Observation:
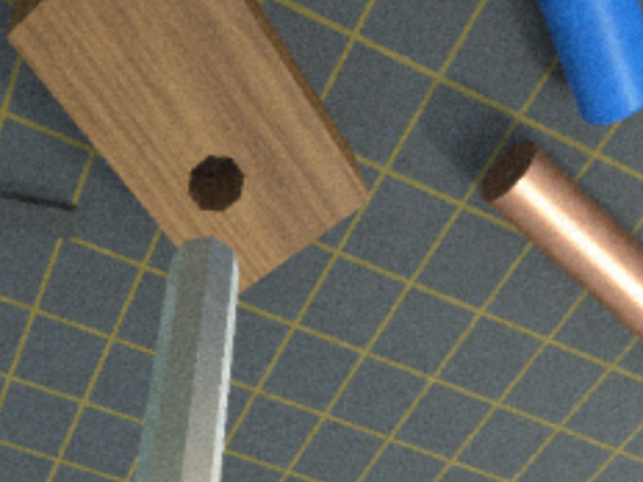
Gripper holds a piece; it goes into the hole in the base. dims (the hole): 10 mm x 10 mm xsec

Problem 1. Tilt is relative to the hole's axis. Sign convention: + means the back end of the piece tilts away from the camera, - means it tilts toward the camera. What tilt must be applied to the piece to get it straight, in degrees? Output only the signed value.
-4

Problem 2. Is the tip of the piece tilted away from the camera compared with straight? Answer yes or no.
no

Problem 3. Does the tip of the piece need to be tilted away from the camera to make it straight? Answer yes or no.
yes

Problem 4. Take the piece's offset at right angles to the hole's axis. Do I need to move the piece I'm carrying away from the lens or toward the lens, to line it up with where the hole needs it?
I need to move it away from the lens.

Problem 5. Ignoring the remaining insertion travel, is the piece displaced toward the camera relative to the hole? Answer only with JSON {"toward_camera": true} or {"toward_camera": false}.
{"toward_camera": true}

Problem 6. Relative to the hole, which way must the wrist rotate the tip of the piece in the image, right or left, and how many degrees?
Left, 8 degrees

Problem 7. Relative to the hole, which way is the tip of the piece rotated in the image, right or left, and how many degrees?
Right, 8 degrees

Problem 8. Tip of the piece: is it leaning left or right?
Right.

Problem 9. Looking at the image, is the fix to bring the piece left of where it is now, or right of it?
The fix is to bring it right.

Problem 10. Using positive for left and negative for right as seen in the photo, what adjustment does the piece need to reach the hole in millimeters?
-3.4 mm

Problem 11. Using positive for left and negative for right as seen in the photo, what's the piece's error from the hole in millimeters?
+3.4 mm
